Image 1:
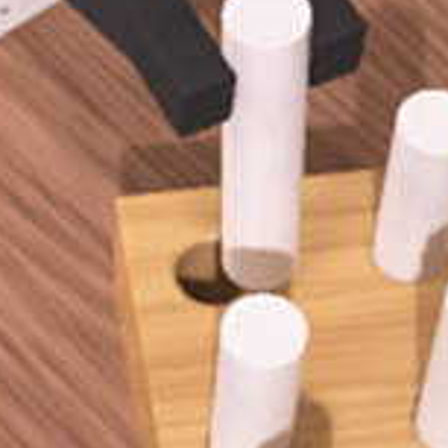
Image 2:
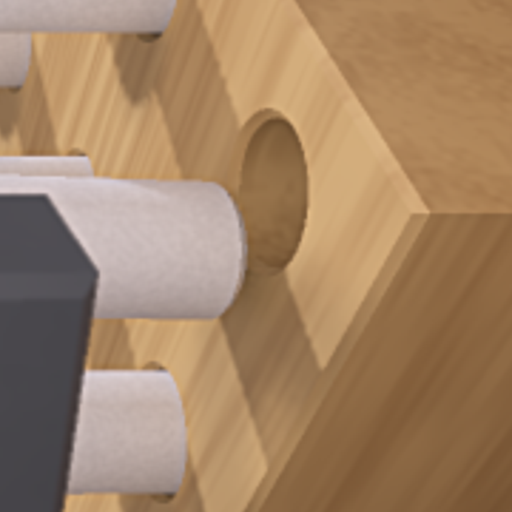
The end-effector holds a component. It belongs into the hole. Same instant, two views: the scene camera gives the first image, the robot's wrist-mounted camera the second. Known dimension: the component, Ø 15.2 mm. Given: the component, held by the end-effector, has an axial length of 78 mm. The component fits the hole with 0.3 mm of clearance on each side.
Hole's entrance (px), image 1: (214, 270)
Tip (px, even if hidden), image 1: (260, 261)
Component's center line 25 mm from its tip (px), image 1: (262, 190)
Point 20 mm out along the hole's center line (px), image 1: (218, 214)
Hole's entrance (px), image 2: (265, 192)
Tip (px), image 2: (214, 251)
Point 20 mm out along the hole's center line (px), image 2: (75, 192)
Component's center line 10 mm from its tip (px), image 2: (126, 248)
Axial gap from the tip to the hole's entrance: 2 mm
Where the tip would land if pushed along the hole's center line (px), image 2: (235, 251)
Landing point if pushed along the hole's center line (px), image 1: (259, 267)
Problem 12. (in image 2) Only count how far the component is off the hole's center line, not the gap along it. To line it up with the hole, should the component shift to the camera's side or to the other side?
the camera's side
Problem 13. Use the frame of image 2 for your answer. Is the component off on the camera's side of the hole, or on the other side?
the other side
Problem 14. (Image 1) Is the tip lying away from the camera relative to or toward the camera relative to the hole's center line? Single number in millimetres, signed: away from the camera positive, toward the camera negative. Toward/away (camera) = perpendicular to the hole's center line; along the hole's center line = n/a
2
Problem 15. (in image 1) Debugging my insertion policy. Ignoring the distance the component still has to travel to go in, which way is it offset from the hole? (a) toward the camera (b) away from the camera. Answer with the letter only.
b
